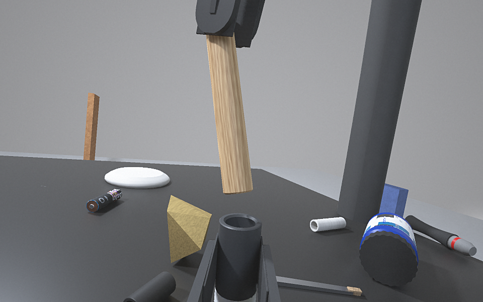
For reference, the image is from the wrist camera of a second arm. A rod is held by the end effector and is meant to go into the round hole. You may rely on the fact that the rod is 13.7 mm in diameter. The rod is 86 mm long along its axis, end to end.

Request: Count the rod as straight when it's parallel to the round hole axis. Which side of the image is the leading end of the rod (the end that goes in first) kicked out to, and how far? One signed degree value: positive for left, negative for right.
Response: -10.9°
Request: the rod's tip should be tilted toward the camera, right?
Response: no
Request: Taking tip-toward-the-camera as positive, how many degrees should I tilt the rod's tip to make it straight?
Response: -10.7 degrees
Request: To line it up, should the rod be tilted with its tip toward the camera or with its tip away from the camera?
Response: Tilt it 10.7° with its tip away from the camera.
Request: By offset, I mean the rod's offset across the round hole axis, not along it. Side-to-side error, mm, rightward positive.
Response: -1.9 mm
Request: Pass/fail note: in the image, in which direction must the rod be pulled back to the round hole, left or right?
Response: Right
